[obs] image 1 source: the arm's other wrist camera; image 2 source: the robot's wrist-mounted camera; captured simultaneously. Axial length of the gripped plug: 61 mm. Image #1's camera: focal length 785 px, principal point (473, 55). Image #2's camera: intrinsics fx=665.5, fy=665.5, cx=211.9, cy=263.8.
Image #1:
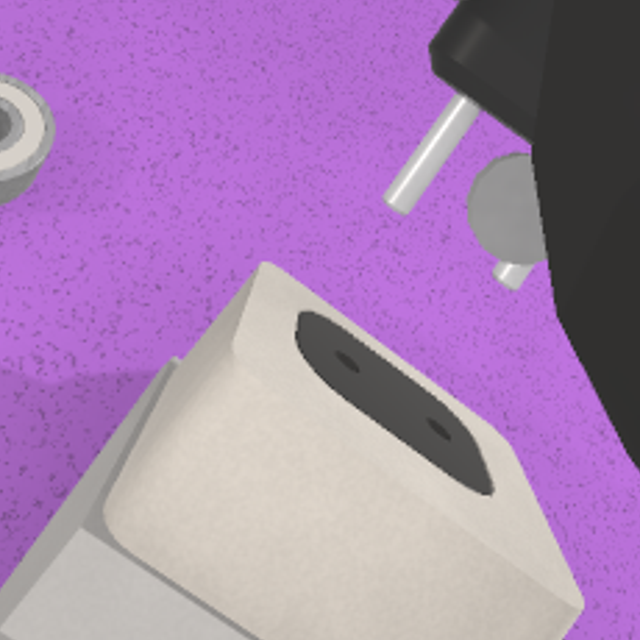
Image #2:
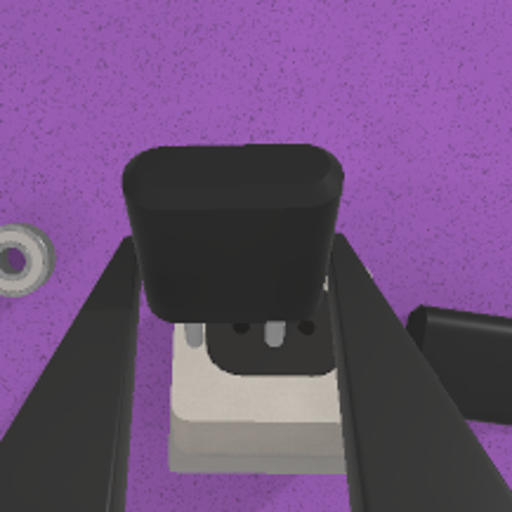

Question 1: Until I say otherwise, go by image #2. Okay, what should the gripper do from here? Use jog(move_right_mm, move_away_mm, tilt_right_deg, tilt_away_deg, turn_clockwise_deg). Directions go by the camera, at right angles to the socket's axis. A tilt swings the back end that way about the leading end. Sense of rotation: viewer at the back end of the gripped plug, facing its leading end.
jog(9.6, 21.0, 3, 1, 0)
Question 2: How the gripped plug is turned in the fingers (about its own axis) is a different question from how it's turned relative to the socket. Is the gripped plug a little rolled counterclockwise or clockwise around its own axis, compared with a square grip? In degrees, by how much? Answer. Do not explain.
0°
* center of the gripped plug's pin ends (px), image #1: (448, 246)
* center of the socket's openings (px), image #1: (393, 395)
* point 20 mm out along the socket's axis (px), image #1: (470, 294)
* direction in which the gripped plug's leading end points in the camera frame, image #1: [-0.58, 0.81, -0.10]
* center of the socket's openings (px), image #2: (273, 326)
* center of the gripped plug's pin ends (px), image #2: (234, 340)
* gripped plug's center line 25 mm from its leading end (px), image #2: (233, 283)
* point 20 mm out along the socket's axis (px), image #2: (281, 288)
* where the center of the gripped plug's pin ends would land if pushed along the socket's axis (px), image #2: (229, 386)
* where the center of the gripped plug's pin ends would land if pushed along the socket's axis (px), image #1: (330, 399)
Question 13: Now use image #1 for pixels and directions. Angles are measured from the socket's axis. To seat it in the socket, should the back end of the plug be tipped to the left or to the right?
right
